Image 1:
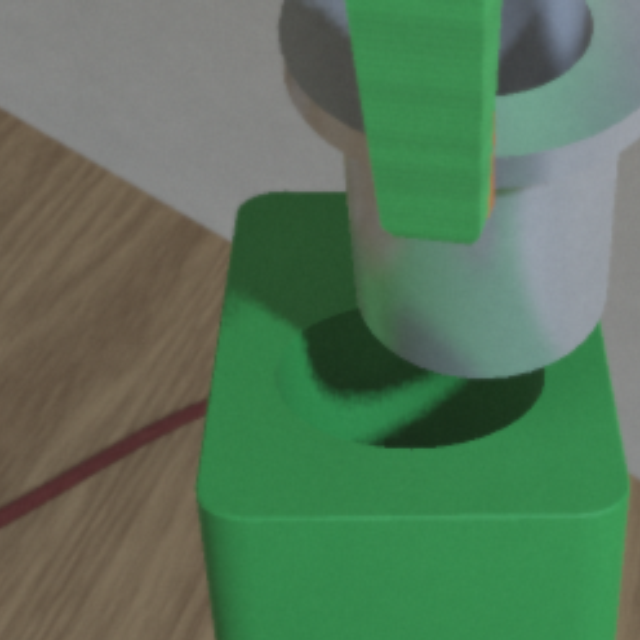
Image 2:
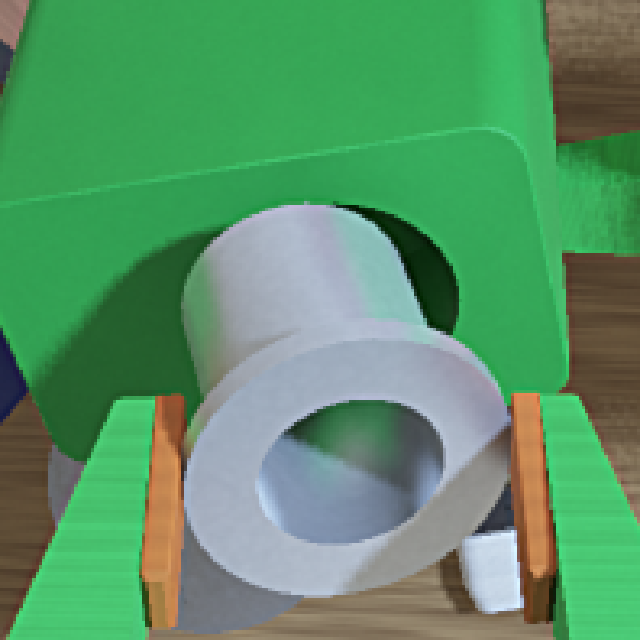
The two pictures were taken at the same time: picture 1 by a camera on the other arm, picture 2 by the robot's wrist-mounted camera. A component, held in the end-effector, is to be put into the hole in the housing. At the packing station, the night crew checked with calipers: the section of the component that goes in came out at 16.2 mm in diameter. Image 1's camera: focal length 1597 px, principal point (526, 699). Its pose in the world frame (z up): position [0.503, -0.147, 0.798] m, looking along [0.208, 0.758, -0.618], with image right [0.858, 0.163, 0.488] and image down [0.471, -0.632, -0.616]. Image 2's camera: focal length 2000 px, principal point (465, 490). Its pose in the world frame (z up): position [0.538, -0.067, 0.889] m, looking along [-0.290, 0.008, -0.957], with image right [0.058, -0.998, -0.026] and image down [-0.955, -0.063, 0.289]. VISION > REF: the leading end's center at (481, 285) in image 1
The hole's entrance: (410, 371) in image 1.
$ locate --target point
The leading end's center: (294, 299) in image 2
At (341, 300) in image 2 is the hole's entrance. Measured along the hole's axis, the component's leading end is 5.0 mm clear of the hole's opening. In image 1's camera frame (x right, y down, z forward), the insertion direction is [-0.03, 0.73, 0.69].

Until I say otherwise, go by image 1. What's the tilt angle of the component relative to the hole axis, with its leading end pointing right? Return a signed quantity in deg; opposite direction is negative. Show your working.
Leading end at (481, 285)
10 mm back along its center line: (480, 157)
If it were straight, that would be at (483, 134)
The difference has a component of 4.0 px left
At about 16.76 px/mm, that's 4.0 / 16.76 = 0.2 mm
Its rear end leans asin(0.2 / 10) = 1° that way, so its leading end points right
=> 1
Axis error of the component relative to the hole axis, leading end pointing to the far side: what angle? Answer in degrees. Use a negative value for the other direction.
15
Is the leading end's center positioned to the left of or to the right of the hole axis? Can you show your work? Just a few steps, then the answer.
Leading end at (481, 285), hole at (410, 371)
Gap along the axis ≈ 5.0 mm
Pushed straight in, it lands at (480, 353)
Its miss has a component of 69.7 px right
Scale that way ≈ 15.16 px/mm
Offset = 69.7 / 15.16 = 4.6 mm
=> Right
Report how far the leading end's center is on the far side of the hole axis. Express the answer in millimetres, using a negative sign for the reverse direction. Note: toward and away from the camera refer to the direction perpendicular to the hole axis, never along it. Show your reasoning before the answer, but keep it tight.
Image 1: leading end at (481, 285), hole at (410, 371)
Image 2: leading end at (294, 299), hole at (341, 300)
Let g be the gap along the axis, d the offset away from image 1's camera, and s the offset to the right in image 1
s ≈ 4.6 mm
In image 1 it looks 5.4 mm out along the axis: 0.85 g + 0.53 d - 0.01 s = 5.4
In image 2 it looks -3.4 mm across the axis (right is positive): -0.97 d - 0.25 s = -3.4
Solving: g = 5.0 mm, d = 2.3 mm
=> 2.3
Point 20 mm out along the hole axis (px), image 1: (405, 65)
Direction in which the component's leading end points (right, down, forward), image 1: [-0.02, 0.53, 0.85]
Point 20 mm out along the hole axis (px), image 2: (329, 488)
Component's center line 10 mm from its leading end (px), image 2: (323, 387)
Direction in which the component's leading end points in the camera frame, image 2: [-0.26, -0.66, 0.71]
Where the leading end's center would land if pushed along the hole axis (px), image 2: (298, 256)
